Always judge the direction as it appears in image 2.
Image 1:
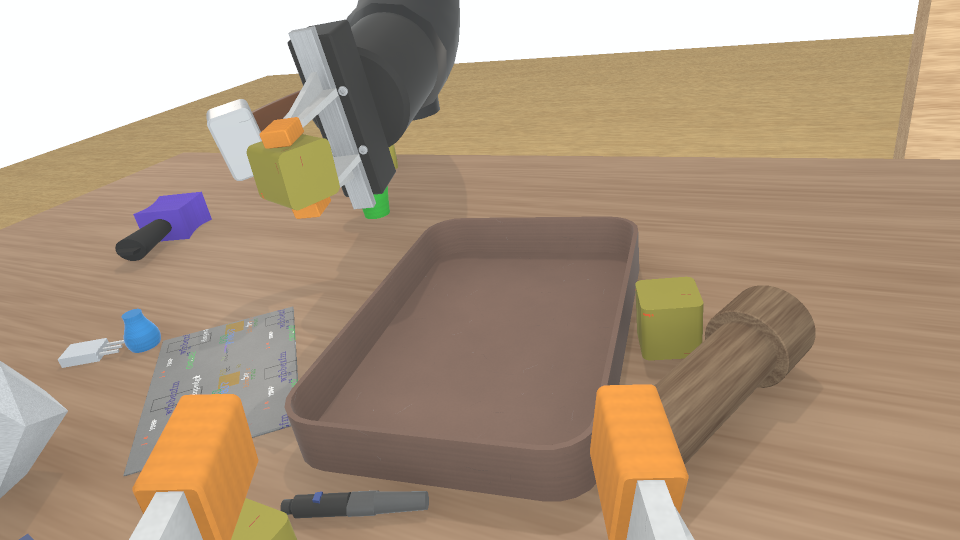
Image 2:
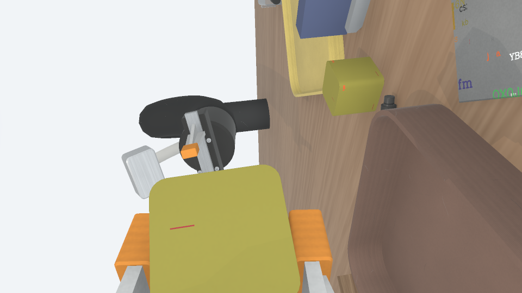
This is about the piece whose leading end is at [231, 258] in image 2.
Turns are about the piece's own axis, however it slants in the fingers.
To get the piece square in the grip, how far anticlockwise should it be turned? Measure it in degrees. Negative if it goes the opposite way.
-8
